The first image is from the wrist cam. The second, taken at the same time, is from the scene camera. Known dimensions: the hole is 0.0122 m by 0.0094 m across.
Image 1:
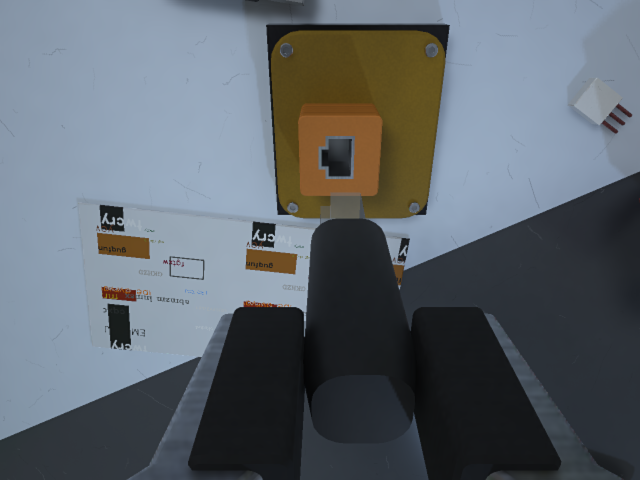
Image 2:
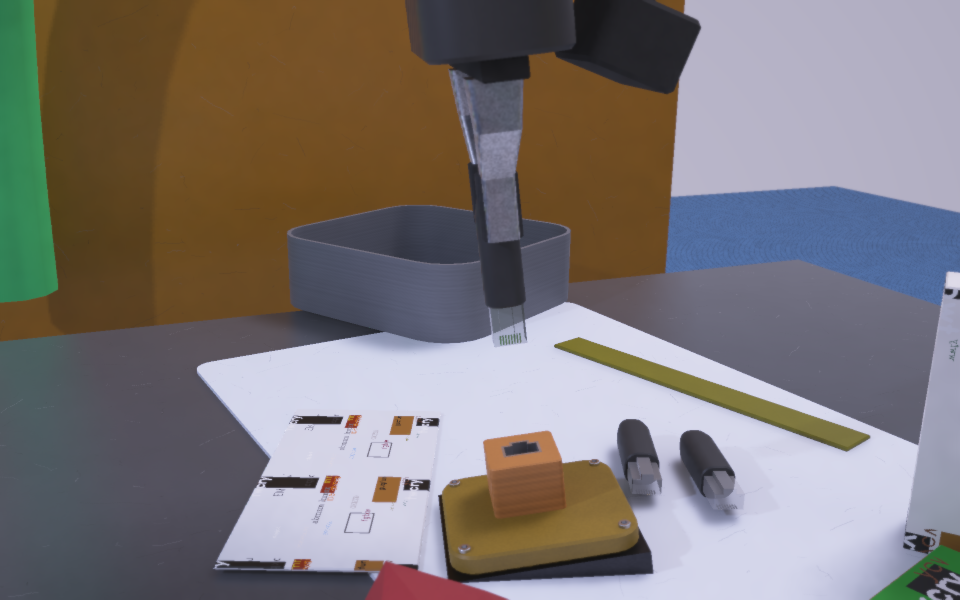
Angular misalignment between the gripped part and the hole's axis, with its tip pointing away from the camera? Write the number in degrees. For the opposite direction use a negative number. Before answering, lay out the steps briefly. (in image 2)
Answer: If it were straight, the gripped part would be seen about 70° from end-on
It's seen about 70° from end-on
Its back end leans 70 - 70 = 0°
Final answer: 0
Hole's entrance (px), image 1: (339, 158)
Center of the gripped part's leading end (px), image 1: (344, 215)
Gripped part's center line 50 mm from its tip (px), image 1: (361, 398)
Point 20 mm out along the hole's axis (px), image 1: (341, 181)
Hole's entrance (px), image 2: (521, 449)
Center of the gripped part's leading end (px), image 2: (509, 342)
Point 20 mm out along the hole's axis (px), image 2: (515, 399)
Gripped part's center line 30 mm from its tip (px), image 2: (500, 260)
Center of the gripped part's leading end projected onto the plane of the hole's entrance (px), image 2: (521, 449)
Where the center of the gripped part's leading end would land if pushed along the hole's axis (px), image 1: (339, 157)
